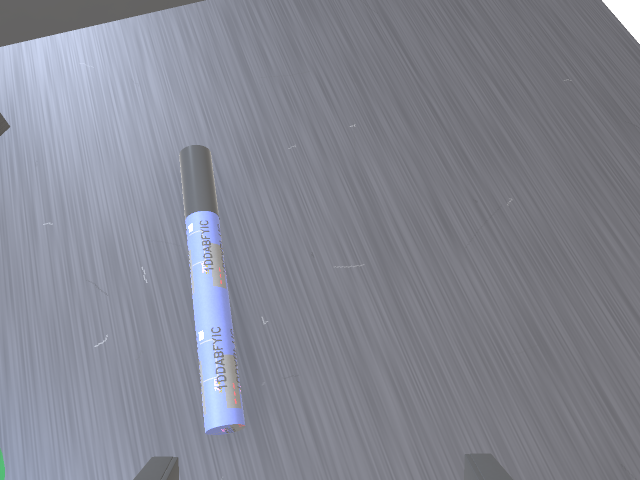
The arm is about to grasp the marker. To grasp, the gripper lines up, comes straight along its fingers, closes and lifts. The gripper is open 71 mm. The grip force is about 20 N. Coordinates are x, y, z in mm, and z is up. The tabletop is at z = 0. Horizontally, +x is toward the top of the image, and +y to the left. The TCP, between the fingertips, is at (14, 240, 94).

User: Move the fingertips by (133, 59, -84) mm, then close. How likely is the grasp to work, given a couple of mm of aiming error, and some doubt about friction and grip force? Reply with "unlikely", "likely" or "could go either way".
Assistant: likely
